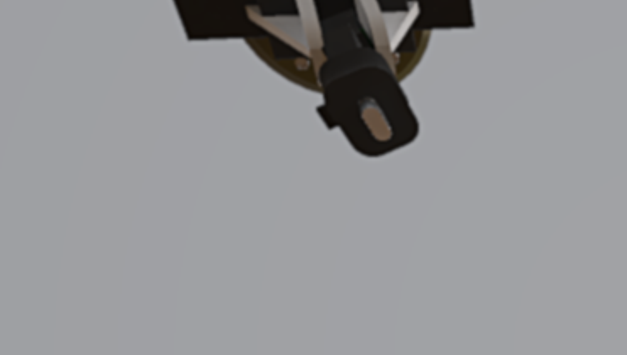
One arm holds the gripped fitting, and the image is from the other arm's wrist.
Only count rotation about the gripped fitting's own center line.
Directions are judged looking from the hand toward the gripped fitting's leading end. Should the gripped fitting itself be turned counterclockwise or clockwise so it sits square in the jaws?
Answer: Counterclockwise
